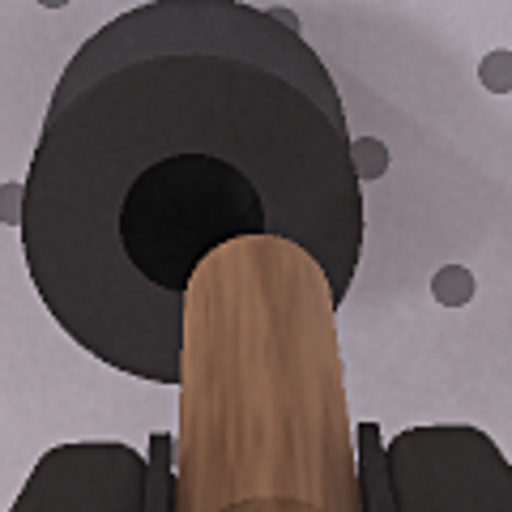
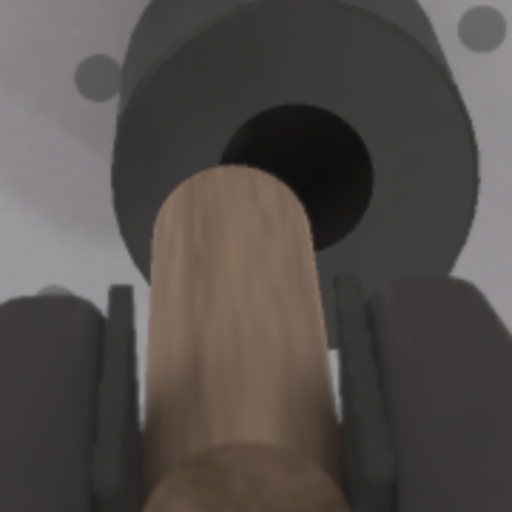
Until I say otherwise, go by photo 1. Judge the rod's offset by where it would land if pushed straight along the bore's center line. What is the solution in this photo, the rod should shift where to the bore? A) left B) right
A
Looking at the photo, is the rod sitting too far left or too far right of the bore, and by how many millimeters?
Too far right, 4 mm
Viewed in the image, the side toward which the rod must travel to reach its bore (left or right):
Left
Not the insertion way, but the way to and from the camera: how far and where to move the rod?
1 mm closer to the camera
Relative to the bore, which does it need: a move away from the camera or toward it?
toward
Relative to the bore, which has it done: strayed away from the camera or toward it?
away
